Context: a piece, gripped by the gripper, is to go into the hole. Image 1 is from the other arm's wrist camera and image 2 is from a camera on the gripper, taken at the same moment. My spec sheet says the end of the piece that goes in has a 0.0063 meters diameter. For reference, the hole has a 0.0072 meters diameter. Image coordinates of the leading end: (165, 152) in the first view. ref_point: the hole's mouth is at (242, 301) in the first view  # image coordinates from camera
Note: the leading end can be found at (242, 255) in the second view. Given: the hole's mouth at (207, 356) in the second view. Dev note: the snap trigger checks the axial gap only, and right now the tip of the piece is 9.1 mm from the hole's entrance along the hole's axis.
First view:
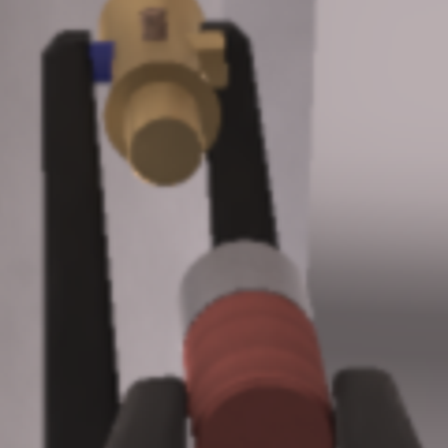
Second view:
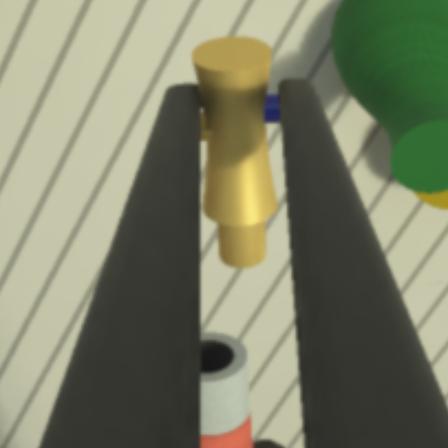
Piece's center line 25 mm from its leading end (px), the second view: (233, 86)
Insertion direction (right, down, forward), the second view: [0.05, 0.85, 0.52]
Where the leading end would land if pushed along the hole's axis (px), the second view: (245, 311)
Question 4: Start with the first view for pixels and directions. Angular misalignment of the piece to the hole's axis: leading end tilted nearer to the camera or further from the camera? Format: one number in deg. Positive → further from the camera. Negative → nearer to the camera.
0
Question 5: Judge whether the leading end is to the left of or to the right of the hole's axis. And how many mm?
Left, 4.4 mm
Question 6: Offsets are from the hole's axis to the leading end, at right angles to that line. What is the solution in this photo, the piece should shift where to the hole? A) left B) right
B
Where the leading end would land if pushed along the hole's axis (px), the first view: (170, 196)
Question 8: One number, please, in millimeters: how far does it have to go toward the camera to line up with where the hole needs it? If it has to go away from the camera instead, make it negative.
-9.8 mm
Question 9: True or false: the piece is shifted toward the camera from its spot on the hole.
True
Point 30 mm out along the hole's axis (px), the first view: (219, 159)
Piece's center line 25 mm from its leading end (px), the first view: (153, 46)
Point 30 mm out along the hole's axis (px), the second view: (192, 156)
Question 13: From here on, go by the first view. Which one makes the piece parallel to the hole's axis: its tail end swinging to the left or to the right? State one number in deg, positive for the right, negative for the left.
0
